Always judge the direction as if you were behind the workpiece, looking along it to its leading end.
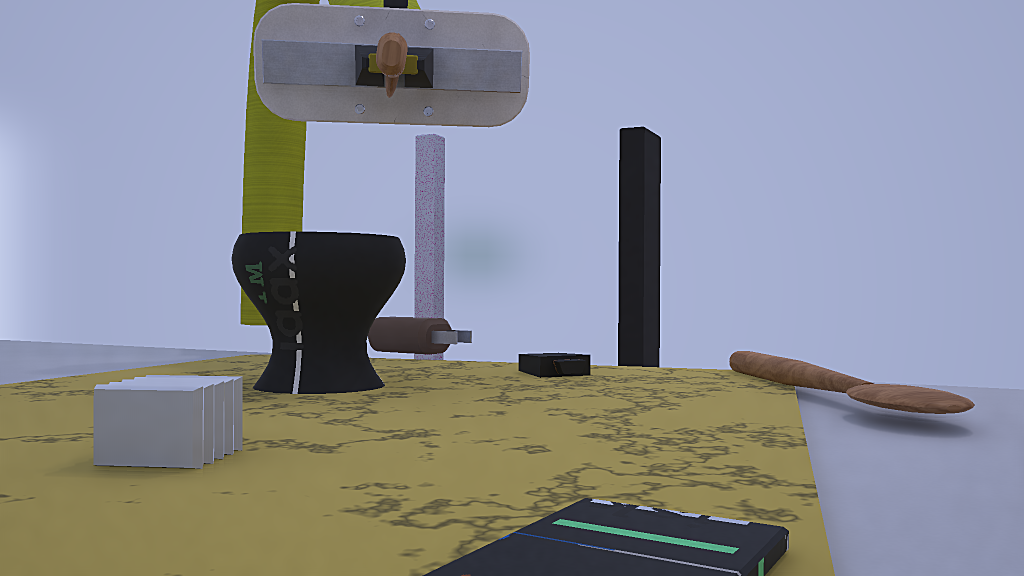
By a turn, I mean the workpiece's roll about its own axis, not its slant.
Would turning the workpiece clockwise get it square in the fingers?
yes
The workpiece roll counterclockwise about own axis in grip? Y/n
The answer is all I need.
yes
